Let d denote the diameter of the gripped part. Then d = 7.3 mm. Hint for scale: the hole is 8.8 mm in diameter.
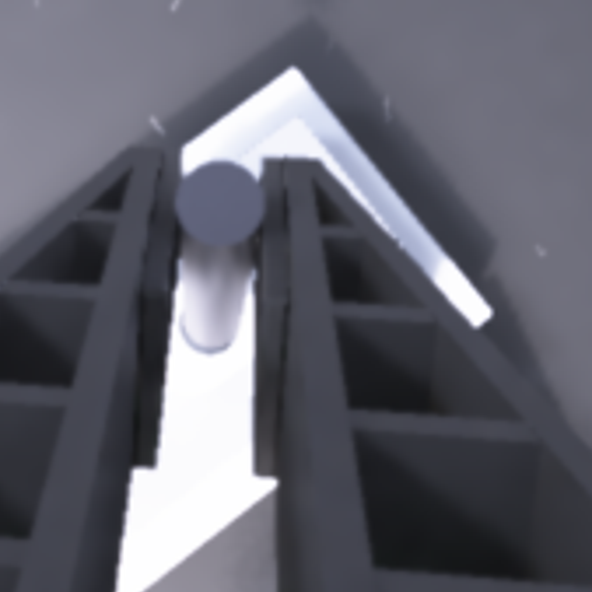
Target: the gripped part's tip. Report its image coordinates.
(213, 317)

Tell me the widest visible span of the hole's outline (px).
64 px

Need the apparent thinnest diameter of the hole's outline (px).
62 px

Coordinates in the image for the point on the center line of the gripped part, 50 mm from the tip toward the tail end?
(217, 243)

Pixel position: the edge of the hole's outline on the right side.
(241, 324)

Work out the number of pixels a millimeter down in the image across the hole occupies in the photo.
7.2

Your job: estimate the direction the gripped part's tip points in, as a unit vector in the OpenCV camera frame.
[0.08, 0.26, 0.96]

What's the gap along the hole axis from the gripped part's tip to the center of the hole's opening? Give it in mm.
Hard to tell from nearly end-on: probably 14 to 38 mm. A look from the side would help.

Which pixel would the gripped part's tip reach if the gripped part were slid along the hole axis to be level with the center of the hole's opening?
(192, 341)

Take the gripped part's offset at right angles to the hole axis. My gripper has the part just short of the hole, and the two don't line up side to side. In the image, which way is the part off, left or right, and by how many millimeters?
Left, 2.5 mm

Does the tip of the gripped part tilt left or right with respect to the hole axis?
Right

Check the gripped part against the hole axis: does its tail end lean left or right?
Left

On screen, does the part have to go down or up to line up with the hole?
Up

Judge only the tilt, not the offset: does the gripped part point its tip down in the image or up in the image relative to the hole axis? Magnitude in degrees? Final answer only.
Down, 1°

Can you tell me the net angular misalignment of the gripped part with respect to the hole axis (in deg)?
6°
